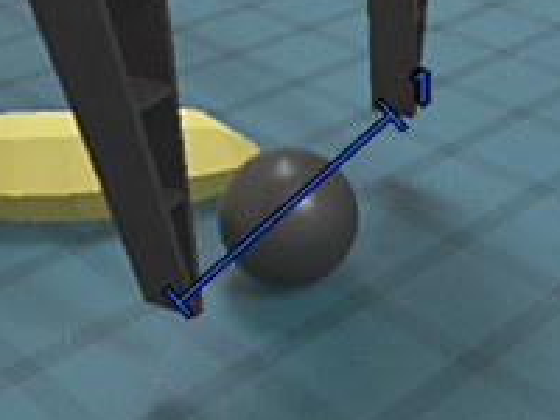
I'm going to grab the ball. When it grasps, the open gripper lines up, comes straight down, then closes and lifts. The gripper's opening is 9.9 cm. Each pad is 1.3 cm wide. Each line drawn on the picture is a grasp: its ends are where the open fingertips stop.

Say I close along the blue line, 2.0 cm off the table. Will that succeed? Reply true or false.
true
